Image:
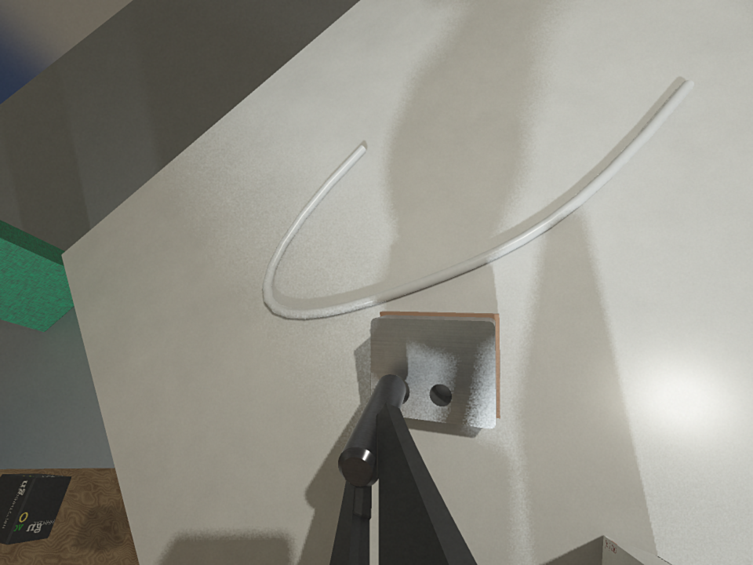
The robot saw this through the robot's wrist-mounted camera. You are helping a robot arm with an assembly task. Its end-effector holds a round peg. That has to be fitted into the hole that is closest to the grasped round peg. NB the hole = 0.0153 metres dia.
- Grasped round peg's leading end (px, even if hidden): (392, 386)
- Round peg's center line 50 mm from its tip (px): (365, 452)
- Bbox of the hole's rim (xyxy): [380, 375, 409, 405]
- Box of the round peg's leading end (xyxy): [381, 376, 402, 396]
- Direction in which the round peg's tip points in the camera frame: [0.23, -0.15, 0.96]
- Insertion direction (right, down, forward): [0.35, 0.01, 0.94]
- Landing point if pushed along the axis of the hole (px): (396, 382)
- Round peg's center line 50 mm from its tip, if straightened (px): (348, 426)
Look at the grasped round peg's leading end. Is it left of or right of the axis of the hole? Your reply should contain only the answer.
Right
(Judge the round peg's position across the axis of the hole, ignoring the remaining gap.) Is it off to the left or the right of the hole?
right
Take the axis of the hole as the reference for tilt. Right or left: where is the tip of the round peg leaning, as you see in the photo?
left
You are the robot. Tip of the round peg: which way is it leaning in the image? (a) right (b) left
b
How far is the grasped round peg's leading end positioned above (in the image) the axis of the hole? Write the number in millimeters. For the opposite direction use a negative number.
4.2
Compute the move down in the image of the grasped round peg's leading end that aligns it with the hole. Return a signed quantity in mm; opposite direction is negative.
4.2
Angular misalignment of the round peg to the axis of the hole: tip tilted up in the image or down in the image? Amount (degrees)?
Up, 9°
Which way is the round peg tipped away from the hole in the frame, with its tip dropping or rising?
rising
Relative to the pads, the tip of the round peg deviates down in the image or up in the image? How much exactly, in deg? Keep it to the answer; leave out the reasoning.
0°
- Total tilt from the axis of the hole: 12°
